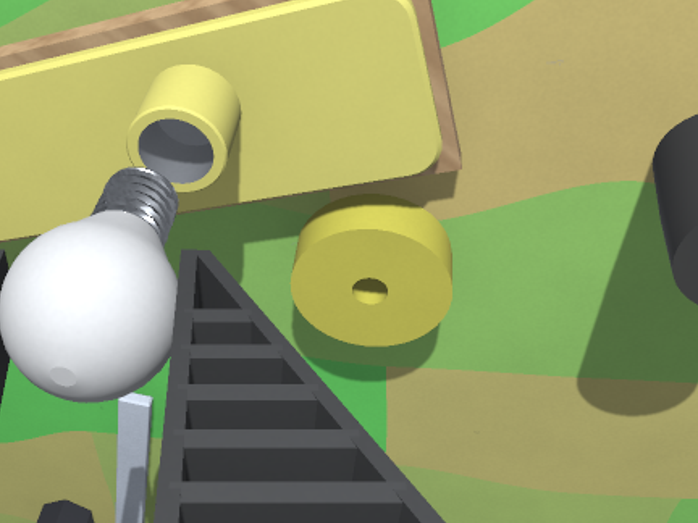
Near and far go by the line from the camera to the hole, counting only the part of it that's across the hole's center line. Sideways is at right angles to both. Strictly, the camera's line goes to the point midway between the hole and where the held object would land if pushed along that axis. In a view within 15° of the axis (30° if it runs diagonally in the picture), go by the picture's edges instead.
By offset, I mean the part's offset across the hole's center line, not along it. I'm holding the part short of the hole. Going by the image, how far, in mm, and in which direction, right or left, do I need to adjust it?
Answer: 2.1 mm, right

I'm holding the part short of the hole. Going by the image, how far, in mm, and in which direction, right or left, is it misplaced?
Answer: 2.1 mm, left

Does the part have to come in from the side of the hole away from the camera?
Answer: No

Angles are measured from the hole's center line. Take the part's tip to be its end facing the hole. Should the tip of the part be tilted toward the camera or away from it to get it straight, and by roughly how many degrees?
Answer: Toward the camera, 2°

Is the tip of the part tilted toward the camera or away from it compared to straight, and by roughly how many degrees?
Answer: Away from the camera, 2°

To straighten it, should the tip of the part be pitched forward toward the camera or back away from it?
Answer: The tip should be pitched forward toward the camera.
